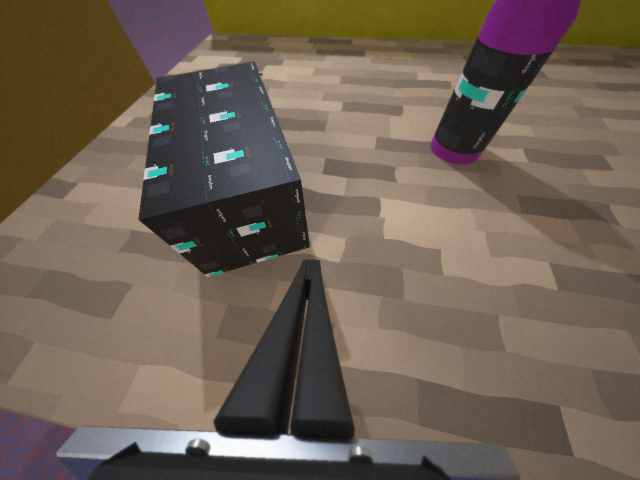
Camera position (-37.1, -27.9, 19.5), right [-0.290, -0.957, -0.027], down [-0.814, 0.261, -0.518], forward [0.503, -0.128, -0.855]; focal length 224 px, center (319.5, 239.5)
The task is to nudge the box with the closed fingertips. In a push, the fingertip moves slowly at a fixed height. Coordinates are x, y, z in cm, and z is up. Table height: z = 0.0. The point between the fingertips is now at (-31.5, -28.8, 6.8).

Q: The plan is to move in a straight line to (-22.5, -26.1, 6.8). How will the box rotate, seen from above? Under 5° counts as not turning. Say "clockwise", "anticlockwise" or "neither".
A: neither
